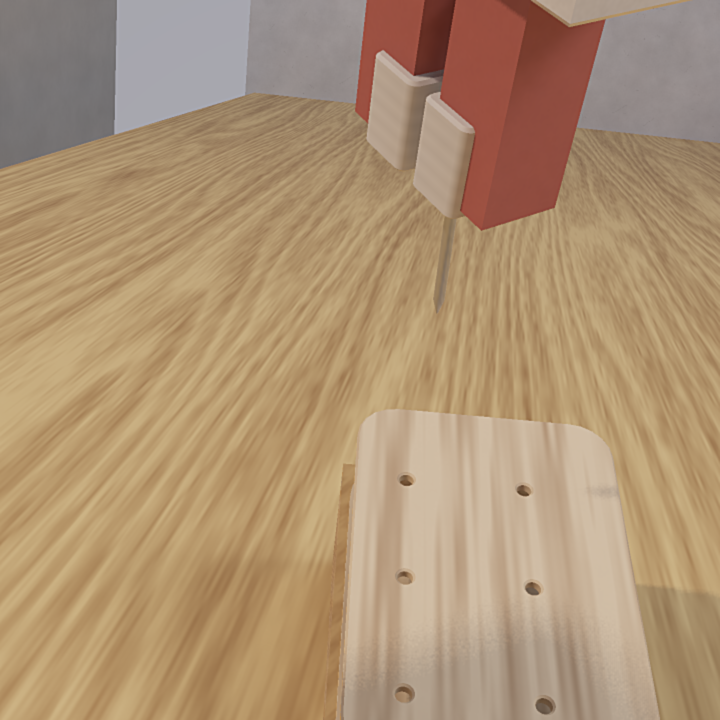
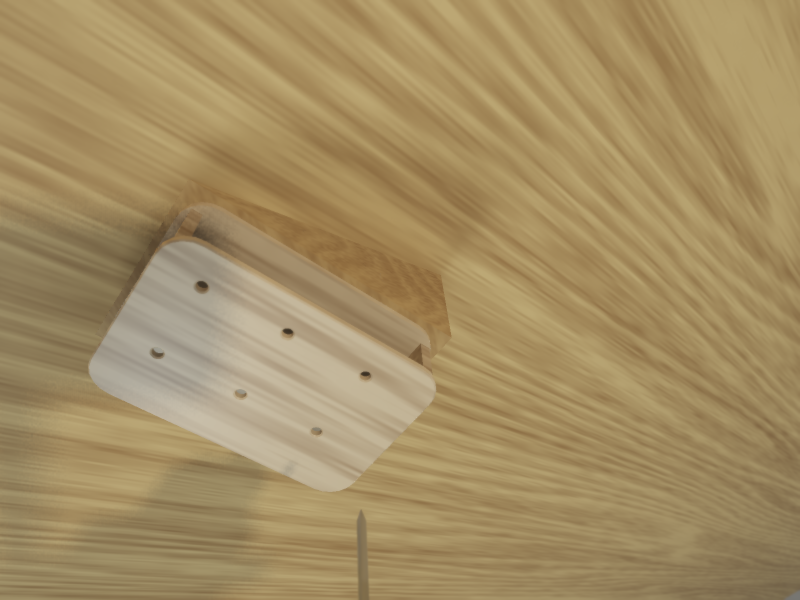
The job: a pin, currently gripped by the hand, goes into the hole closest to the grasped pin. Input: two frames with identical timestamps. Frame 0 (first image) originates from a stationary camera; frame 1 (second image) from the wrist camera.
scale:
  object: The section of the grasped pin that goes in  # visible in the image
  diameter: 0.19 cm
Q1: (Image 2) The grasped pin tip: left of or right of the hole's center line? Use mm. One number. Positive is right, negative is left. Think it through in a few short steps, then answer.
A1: Tip at [361, 509], hole at [365, 376]
Gap along the axis ≈ 41.7 mm
Pushed straight in, it lands at [363, 376]
Its miss has a component of 2.1 px left
Scale that way ≈ 4.01 px/mm
Offset = 2.1 / 4.01 = 0.5 mm
Answer: -0.5
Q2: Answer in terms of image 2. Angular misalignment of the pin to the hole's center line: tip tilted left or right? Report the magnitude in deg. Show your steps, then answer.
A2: Tip at [361, 509]
10 mm back along its center line: [362, 553]
If it were straight, that would be at [360, 553]
The difference has a component of 2.0 px right
At about 5.47 px/mm, that's 2.0 / 5.47 = 0.4 mm
Its rear end leans asin(0.4 / 10) = 2° that way, so its tip points left
Answer: 2° left
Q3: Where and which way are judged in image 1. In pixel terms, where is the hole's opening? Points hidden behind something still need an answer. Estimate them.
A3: [406, 479]
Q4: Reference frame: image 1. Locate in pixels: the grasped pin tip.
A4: [436, 313]
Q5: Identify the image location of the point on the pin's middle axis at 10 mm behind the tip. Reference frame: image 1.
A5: [444, 263]
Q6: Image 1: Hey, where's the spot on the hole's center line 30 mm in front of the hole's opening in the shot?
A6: [426, 363]
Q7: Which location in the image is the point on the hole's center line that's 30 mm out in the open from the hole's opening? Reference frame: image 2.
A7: [364, 465]
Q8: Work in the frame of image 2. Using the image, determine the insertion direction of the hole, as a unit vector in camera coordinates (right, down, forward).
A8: [-0.04, -0.53, 0.85]
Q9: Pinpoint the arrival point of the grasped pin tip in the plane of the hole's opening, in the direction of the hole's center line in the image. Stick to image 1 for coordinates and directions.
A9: [407, 481]
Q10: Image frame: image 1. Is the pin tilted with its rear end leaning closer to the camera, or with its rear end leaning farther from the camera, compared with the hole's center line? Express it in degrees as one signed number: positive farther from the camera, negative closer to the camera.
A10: 2
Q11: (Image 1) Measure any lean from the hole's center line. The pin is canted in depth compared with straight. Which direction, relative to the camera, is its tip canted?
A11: Toward the camera
